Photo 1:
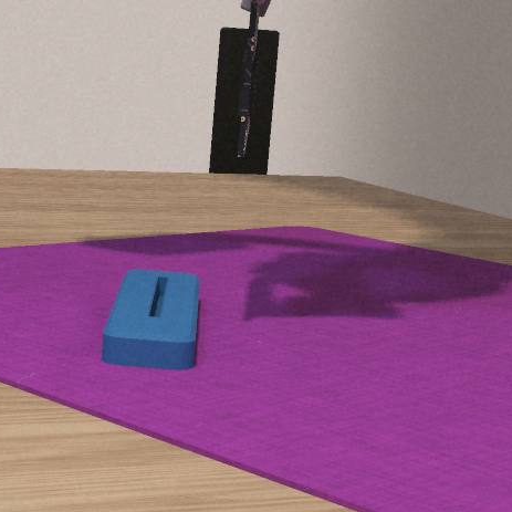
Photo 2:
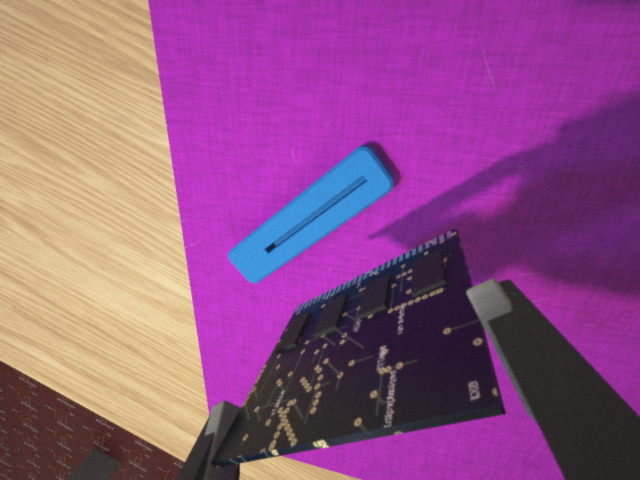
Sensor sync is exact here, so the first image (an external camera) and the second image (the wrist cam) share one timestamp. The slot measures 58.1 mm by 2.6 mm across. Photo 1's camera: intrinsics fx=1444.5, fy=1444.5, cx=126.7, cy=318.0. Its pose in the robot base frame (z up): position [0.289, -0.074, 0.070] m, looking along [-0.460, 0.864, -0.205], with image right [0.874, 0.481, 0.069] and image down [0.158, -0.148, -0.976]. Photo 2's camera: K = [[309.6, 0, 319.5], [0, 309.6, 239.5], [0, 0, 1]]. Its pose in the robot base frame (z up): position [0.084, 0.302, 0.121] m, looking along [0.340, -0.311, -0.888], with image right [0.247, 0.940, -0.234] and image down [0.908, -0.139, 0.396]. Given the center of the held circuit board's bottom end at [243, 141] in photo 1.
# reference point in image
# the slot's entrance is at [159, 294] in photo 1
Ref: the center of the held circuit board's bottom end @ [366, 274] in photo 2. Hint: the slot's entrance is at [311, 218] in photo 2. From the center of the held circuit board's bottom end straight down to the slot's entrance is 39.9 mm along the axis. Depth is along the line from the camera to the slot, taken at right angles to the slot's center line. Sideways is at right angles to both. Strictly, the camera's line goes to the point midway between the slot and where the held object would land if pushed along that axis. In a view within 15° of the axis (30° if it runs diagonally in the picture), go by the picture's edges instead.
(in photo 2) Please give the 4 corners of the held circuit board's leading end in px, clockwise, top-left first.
[299, 305], [452, 228], [455, 233], [302, 308]
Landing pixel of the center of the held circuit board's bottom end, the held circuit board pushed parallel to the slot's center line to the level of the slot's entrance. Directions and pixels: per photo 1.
[231, 286]
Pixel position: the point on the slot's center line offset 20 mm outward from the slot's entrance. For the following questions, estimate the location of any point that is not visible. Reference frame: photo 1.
[164, 219]
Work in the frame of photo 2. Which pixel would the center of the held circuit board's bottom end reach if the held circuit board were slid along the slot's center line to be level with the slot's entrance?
[376, 227]
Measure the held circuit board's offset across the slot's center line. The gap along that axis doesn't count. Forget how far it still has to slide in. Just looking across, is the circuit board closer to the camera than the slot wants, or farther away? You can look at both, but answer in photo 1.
farther away
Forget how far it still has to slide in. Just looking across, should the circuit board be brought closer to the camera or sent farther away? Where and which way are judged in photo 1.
closer
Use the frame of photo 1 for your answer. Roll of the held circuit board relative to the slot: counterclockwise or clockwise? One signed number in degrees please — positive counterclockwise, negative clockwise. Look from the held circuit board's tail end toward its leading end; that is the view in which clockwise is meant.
-2
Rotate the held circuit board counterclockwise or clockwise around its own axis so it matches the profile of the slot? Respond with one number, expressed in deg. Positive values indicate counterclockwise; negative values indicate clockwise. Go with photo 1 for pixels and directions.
2
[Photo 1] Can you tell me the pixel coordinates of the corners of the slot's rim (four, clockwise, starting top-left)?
[158, 275], [167, 275], [159, 316], [148, 316]
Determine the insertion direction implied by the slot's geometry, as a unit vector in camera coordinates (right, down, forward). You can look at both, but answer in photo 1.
[-0.07, 0.98, 0.20]
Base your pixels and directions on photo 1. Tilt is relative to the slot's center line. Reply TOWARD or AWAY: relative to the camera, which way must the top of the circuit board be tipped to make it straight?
AWAY
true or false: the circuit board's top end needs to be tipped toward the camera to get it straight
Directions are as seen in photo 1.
false
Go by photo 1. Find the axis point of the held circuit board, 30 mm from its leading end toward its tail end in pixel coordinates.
[253, 28]
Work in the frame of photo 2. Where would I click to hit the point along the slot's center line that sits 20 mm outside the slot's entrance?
[297, 235]
